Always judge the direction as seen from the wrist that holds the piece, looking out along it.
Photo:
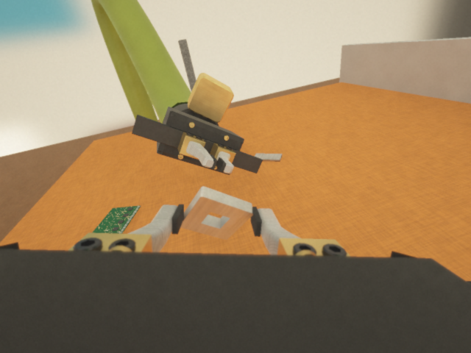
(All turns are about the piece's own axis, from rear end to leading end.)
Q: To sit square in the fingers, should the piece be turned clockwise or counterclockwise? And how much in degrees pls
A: Counterclockwise, 25.2°
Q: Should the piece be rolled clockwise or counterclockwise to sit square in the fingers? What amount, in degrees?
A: Counterclockwise, 25.2°
